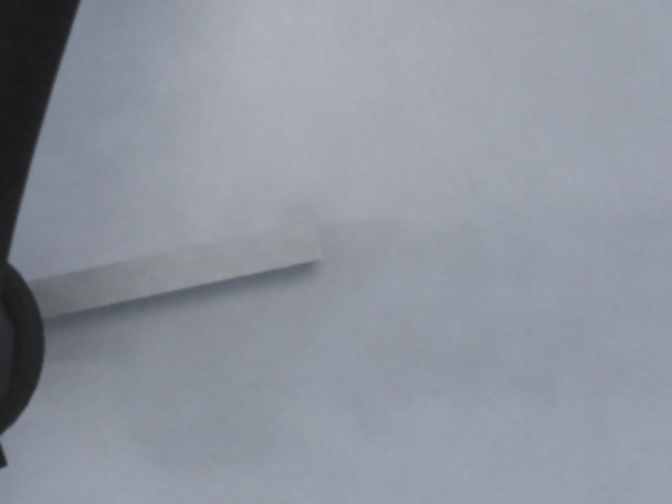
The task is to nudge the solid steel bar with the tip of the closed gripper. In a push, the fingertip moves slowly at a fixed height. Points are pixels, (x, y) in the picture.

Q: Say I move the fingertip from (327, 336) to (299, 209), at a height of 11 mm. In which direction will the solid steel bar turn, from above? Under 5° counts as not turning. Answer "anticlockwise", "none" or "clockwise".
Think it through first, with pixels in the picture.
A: In the picture, it goes mostly up.
The center of mass is at (167, 272).
The push's line passes right of the center of mass.
Pushing up, right of the center of mass, turns it counterclockwise.
Answer: anticlockwise
